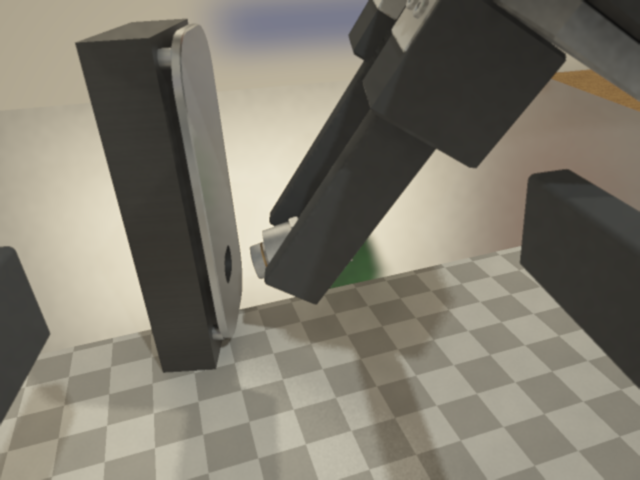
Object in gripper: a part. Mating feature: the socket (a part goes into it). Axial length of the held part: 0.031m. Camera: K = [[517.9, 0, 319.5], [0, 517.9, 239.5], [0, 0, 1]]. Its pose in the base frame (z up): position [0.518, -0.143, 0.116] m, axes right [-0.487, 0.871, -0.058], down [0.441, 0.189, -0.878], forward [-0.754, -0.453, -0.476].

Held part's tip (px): (254, 262)
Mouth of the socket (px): (228, 264)
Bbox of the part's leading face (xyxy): [249, 247, 259, 278]
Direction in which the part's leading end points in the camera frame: [-0.95, 0.32, -0.01]
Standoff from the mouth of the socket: 8.7 mm
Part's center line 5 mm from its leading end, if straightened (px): (269, 261)
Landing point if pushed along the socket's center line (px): (228, 264)
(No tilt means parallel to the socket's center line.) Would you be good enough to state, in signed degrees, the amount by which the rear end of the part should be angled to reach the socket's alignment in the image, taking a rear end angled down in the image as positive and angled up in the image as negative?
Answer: +15.0°
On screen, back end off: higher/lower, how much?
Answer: Higher, 15.0°
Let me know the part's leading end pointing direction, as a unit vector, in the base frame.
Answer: [0.61, -0.76, -0.22]
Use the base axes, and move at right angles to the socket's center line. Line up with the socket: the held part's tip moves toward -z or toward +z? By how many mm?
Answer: +z, 0.3 mm
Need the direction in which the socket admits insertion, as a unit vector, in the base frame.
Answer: [0.51, -0.86, 0.00]
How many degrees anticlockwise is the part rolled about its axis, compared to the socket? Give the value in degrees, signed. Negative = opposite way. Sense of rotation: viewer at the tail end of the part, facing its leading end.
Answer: +2.4
